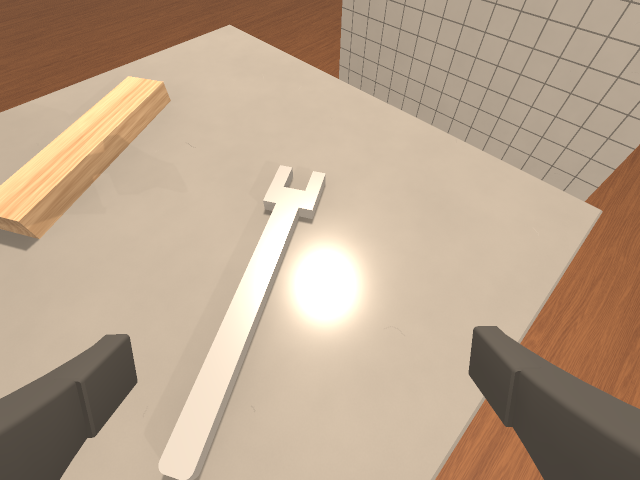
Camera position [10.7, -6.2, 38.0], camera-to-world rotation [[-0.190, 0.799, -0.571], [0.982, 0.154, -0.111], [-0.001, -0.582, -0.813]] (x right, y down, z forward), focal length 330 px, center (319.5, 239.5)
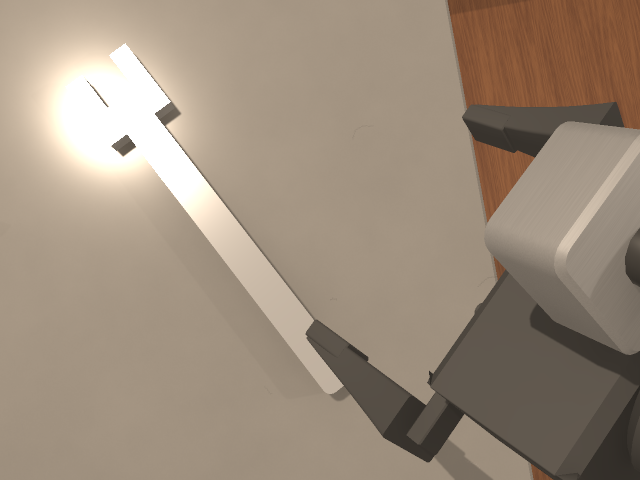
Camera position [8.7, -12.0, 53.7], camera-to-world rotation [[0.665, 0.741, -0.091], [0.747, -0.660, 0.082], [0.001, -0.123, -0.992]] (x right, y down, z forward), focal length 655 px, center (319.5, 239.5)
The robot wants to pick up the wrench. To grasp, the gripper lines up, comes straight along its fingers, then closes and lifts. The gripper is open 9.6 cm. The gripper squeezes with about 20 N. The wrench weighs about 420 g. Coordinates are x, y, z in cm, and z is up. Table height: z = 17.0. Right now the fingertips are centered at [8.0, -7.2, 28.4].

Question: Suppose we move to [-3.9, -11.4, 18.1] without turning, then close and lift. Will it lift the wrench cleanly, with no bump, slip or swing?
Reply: No.

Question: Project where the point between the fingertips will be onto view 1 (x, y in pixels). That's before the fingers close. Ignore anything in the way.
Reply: [289, 227]

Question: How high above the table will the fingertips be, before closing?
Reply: 1.1 cm
